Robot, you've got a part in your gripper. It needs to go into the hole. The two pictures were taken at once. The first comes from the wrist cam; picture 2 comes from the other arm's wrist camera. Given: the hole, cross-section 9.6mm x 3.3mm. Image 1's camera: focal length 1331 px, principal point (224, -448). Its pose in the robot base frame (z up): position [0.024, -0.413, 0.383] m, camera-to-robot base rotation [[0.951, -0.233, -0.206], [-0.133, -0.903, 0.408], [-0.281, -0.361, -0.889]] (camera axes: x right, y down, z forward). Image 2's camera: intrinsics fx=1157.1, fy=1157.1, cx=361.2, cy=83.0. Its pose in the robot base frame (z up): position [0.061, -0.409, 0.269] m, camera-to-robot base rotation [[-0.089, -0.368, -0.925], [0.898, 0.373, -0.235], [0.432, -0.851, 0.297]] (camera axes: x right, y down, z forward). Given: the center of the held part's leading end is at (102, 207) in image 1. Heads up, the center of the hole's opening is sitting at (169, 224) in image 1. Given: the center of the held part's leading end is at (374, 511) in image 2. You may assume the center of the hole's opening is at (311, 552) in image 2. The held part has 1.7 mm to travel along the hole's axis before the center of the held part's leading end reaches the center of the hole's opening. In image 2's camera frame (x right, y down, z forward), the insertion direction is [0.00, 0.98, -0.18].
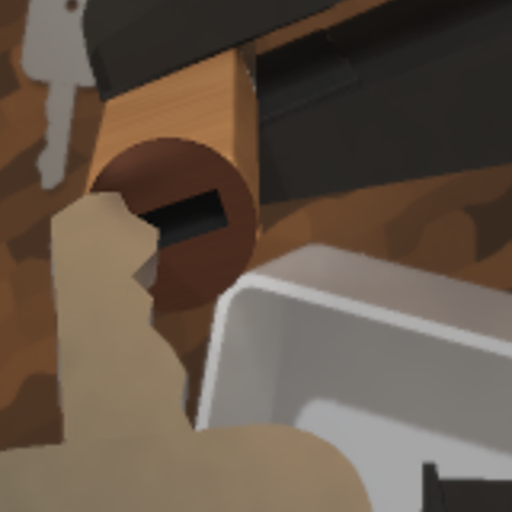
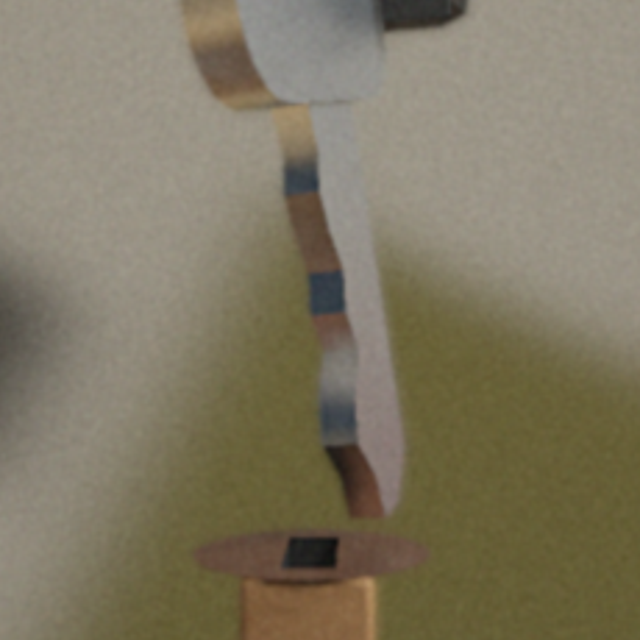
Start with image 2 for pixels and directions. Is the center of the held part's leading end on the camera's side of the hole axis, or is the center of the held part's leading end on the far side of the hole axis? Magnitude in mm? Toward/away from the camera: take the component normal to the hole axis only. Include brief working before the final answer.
Image 2: tip at (374, 511), hole at (311, 552)
Image 1: tip at (102, 207), hole at (169, 224)
Let g be the gap along the axis, d the offset away from image 2's camera, and s the offset to the right in image 2
s ≈ 4.0 mm
In image 2 it looks 2.5 mm out along the axis: 0.98 g + 0.2 d - 0.01 s = 2.5
In image 1 it looks -5.8 mm across the axis (right is positive): -0.9 d - 0.44 s = -5.8
Solving: g = 1.7 mm, d = 4.5 mm
Final answer: 4.5 mm to the far side
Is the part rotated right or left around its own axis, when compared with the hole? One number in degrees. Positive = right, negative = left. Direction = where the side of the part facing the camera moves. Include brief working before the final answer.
Across its tip, its midline runs from (355, 512) to (392, 511)
Matched to the hole, that would run from (354, 514) to (393, 508)
So it's rolled about 20° left
Final answer: -20
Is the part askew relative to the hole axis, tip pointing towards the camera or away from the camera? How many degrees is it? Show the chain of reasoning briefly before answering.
If it were straight, the part would be seen about 80° from end-on
It's seen about 72° from end-on
Its tail end leans 80 - 72 = 8° towards the camera, so its tip points away from the camera
Final answer: 8° away
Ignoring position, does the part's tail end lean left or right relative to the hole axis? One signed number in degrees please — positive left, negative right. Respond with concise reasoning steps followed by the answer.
Tip at (374, 511)
30 mm back along its center line: (305, 68)
If it were straight, that would be at (373, 70)
The difference has a component of 67.4 px left
At about 14.35 px/mm, that's 67.4 / 14.35 = 4.7 mm
Its tail end leans asin(4.7 / 30) = 9° that way, so its tip points right
Final answer: 9
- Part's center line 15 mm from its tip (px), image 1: (118, 328)
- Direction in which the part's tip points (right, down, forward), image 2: [0.15, 0.99, -0.05]
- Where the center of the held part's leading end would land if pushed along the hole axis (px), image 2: (374, 538)
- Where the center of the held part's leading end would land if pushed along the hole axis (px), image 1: (104, 197)
